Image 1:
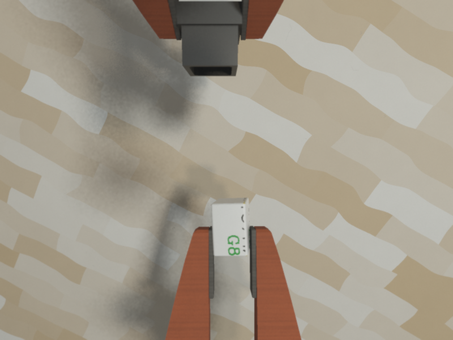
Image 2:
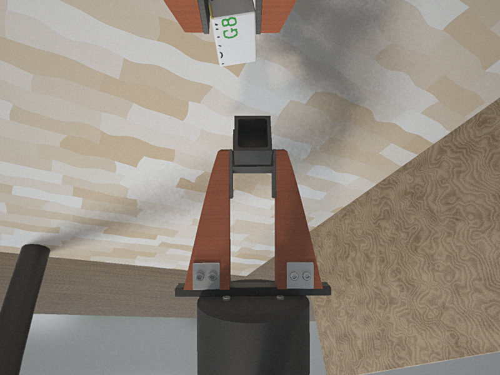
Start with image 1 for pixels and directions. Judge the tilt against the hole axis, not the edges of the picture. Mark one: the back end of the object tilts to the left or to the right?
right
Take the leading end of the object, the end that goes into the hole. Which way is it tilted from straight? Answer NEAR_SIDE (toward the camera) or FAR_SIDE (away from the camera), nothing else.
FAR_SIDE
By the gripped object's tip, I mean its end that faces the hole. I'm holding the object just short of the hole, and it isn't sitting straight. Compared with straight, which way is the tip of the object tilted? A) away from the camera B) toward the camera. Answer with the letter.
A
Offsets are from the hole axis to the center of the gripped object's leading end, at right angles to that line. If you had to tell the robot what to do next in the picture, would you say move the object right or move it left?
I'd say move it left.
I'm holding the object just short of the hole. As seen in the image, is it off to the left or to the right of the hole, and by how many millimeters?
To the right, 9 mm
